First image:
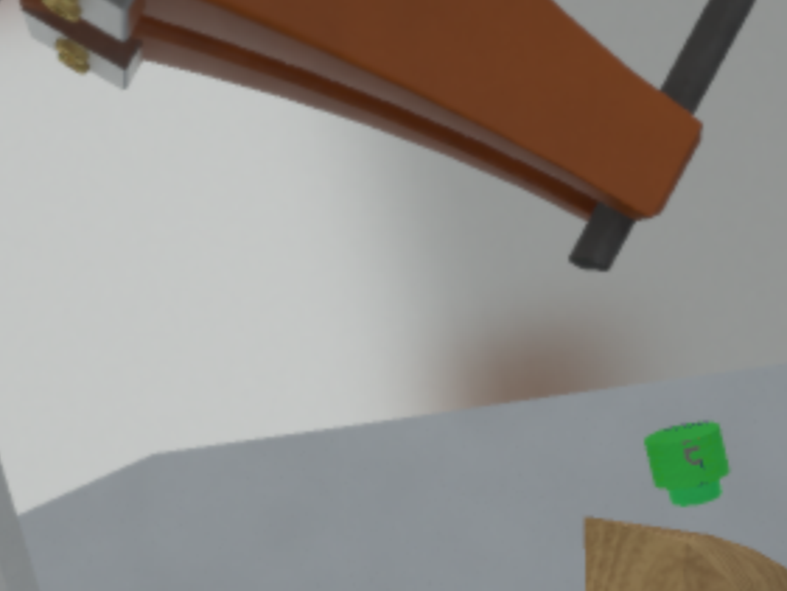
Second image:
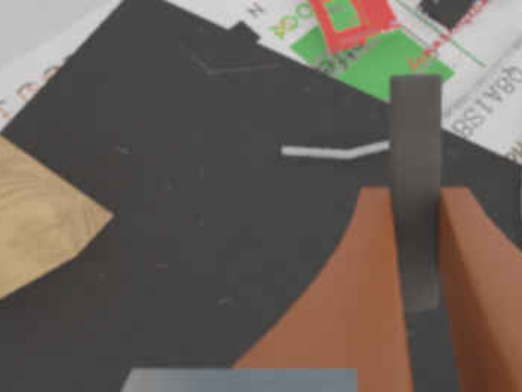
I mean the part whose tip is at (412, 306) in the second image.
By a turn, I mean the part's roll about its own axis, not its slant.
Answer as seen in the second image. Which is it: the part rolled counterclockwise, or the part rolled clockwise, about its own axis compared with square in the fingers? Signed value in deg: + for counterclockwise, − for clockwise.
7.8
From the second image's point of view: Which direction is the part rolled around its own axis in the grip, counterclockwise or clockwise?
counterclockwise
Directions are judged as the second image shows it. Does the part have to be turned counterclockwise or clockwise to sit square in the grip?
clockwise
